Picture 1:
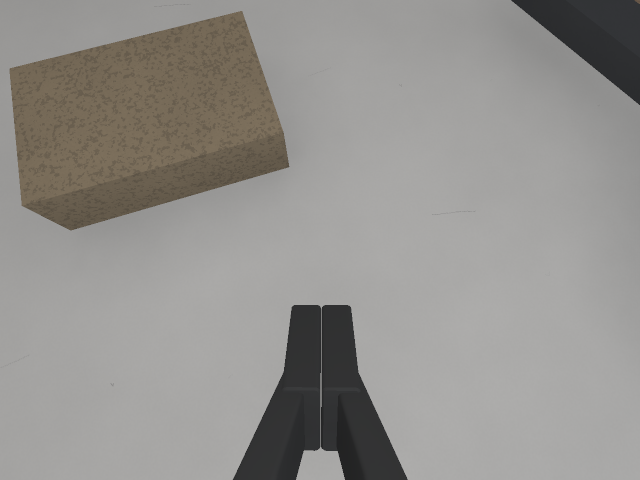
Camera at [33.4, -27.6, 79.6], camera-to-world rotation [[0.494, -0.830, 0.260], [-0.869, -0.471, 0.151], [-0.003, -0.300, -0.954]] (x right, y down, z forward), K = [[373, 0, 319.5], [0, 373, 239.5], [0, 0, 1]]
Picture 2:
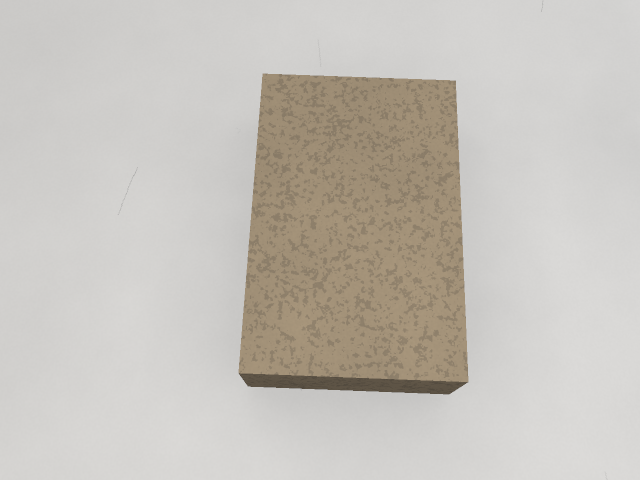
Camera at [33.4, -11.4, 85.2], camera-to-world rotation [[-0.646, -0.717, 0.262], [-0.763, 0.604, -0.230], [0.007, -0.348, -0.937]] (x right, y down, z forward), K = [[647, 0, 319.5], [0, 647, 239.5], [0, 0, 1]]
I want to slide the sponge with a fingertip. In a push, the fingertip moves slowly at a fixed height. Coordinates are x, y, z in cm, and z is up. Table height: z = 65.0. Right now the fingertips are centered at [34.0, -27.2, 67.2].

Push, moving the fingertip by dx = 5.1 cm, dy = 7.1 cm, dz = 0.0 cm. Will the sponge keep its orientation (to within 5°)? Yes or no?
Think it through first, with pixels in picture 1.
The push goes from [321, 332] to [227, 121].
In picture 1, it goes mostly up.
The center of mass is at [156, 120]. Projected to the push's height, it's at [147, 106].
The push's line passes right of the center of mass.
Pushing up, right of the center of mass, turns it counterclockwise.
Answer: No
